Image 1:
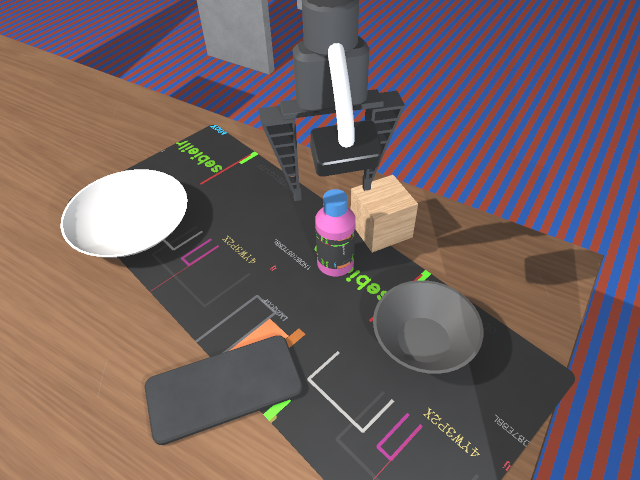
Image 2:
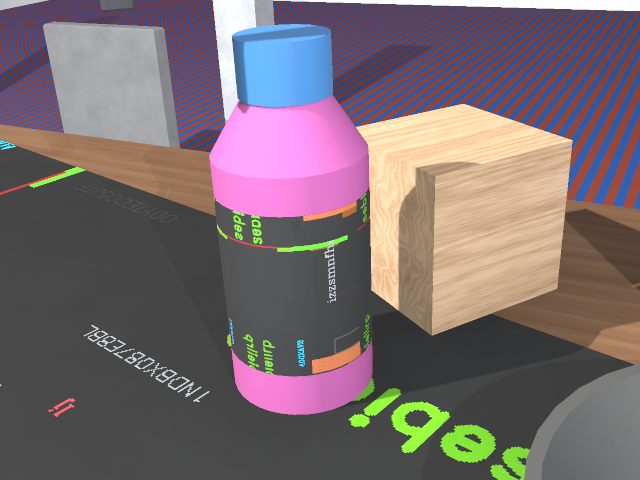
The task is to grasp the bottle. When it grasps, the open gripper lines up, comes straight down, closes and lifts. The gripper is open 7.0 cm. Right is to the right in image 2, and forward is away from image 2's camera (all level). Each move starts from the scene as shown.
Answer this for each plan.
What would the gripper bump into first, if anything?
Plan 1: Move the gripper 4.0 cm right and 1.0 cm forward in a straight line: Nothing
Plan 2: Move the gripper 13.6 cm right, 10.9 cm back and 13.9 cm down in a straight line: The bowl
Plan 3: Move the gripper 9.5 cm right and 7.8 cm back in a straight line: Nothing
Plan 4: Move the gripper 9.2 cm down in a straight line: Nothing
